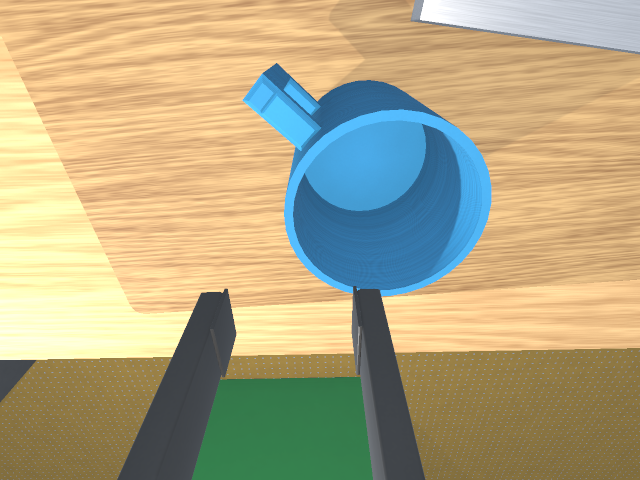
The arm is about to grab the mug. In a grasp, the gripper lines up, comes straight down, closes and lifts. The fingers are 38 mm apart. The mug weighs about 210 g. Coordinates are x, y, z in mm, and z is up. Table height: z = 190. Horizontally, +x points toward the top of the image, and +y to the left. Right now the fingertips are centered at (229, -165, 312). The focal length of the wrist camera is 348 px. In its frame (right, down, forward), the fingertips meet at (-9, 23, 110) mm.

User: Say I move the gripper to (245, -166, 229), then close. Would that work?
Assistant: Yes.

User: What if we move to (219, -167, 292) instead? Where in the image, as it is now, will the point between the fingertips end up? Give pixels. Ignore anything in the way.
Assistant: (302, 293)

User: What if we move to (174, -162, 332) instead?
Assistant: (286, 468)

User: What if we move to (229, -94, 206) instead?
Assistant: (180, 185)

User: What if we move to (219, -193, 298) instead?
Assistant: (372, 304)

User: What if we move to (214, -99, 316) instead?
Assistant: (89, 354)

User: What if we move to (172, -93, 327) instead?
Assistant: (96, 459)

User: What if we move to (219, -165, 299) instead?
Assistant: (295, 306)

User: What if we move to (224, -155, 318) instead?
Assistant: (258, 335)
